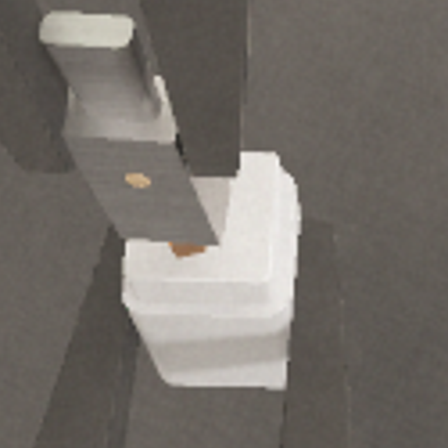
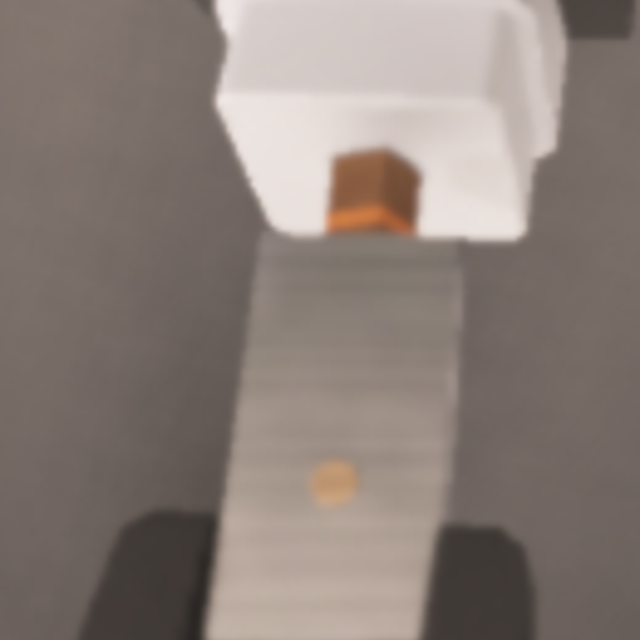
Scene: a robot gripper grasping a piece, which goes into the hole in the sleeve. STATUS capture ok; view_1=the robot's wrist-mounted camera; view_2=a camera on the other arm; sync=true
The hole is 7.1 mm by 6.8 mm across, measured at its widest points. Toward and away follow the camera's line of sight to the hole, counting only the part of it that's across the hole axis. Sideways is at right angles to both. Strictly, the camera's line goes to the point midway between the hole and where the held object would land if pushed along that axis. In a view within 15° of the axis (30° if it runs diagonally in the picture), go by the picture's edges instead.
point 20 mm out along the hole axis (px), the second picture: (333, 443)
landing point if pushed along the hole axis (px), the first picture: (191, 246)
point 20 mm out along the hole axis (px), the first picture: (178, 138)
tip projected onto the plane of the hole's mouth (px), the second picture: (380, 139)
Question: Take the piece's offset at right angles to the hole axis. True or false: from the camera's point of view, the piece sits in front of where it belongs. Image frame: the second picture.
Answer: True
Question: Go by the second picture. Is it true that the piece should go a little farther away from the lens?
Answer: Yes
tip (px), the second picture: (374, 170)
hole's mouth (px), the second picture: (378, 173)
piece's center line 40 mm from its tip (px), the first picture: (105, 68)
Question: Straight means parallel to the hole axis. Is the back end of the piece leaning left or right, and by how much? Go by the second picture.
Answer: Right, 3°
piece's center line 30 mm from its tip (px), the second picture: (330, 616)
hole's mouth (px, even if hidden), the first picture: (202, 213)
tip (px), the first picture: (189, 237)
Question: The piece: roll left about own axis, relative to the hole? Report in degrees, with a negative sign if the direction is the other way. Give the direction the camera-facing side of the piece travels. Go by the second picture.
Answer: -5
